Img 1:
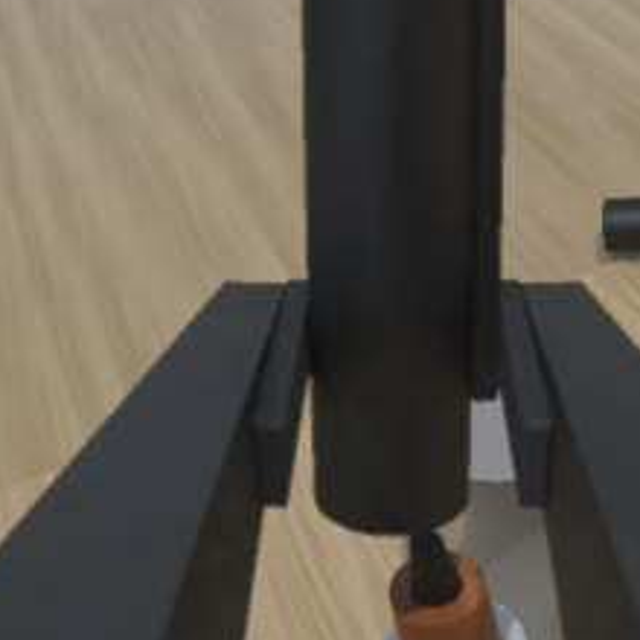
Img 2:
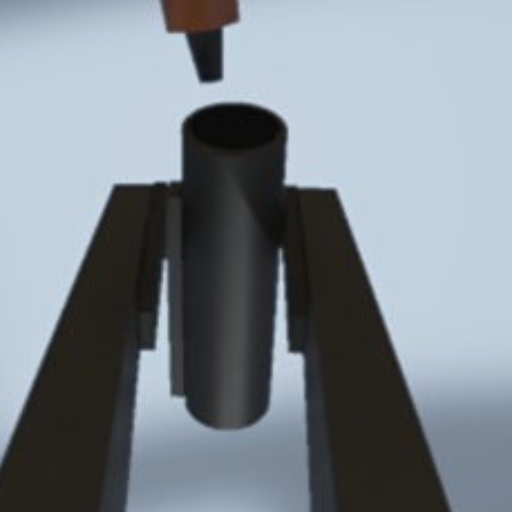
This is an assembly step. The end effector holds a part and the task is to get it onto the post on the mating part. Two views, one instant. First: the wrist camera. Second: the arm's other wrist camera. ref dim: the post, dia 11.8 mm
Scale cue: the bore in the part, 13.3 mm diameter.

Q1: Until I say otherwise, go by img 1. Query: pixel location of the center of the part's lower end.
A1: (391, 497)
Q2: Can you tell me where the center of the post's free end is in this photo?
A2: (425, 541)
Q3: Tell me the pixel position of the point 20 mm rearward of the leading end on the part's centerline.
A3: (390, 316)
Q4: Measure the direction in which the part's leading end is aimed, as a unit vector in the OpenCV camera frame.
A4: [-0.01, 0.98, 0.17]
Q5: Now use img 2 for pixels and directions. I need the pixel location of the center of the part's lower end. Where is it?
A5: (234, 126)
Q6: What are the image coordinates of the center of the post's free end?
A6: (211, 81)
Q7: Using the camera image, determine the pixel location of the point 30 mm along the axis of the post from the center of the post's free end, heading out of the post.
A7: (240, 275)
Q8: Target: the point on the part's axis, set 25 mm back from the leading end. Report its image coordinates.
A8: (231, 262)
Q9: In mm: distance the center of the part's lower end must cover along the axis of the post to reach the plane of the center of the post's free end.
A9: 7.1 mm
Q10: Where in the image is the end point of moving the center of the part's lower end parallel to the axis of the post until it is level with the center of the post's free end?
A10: (227, 78)
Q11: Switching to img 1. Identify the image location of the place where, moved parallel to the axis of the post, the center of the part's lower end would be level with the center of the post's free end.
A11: (403, 541)
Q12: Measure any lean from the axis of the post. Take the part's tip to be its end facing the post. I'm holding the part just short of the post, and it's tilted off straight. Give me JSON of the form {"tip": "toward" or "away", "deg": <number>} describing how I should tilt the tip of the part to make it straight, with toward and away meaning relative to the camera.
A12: {"tip": "away", "deg": 15.0}
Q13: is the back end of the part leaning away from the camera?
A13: yes
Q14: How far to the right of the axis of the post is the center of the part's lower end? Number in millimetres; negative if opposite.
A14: -2.2
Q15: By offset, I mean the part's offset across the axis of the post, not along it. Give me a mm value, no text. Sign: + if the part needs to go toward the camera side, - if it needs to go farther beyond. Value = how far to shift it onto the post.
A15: 0.7
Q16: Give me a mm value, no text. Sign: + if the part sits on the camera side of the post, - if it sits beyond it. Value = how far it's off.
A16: -0.7
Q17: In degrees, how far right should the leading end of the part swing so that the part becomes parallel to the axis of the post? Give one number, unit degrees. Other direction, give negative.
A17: +11.6
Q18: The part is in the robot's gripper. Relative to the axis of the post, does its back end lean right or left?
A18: right
